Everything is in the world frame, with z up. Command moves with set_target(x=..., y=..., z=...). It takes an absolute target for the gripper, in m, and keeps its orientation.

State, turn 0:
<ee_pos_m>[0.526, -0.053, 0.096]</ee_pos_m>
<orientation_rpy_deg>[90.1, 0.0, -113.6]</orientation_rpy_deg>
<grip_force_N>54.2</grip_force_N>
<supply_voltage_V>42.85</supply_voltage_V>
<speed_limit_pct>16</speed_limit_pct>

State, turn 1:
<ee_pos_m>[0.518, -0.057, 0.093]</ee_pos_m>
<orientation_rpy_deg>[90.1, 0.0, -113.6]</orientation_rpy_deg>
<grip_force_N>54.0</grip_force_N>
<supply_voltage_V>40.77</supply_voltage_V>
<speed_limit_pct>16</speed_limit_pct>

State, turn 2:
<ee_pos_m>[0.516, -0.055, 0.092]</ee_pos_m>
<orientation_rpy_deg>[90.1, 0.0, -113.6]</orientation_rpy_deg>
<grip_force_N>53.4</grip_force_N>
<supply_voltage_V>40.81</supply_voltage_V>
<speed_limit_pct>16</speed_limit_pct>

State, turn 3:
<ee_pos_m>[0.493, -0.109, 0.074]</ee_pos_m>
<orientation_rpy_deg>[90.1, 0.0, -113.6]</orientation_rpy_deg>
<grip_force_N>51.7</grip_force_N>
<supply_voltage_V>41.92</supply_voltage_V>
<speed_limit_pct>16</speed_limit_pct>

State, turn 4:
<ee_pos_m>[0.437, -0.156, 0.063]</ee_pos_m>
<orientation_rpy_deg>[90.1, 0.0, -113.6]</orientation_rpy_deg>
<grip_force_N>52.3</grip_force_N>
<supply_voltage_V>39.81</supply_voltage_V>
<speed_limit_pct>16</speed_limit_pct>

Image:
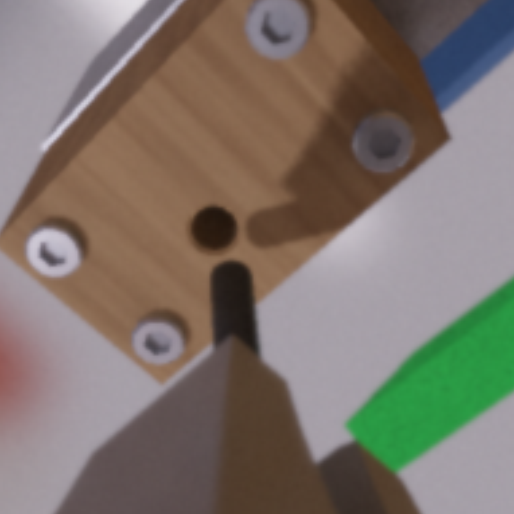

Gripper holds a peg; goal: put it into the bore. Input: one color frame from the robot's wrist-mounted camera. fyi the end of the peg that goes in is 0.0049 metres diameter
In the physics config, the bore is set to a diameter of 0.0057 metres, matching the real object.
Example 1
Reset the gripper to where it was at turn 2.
set_target(x=0.516, y=-0.055, z=0.092)
